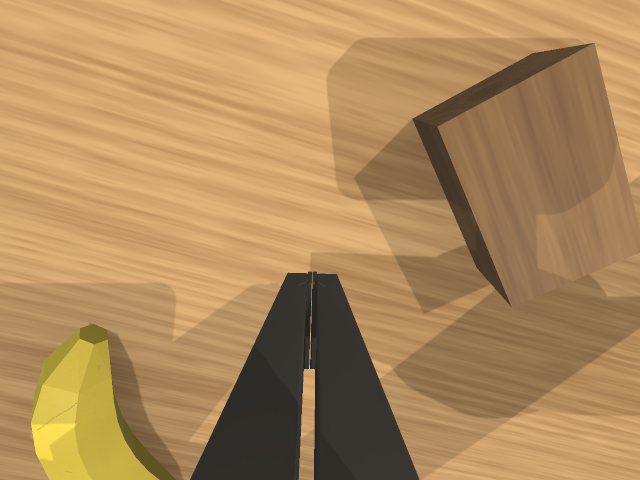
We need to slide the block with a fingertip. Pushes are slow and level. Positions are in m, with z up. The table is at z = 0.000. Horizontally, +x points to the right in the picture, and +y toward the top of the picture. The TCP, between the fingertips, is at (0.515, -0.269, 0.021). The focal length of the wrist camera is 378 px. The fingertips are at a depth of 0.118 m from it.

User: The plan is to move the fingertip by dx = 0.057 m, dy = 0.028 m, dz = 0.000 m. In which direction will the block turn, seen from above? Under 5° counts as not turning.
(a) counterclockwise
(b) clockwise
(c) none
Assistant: c

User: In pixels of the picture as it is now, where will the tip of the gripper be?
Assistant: (510, 197)

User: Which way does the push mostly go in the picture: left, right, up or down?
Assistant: right

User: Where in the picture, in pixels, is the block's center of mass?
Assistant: (522, 180)

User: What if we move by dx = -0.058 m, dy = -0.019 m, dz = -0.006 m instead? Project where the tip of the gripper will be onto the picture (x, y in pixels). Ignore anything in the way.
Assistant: (145, 325)

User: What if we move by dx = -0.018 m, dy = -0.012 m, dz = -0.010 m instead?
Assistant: (260, 300)
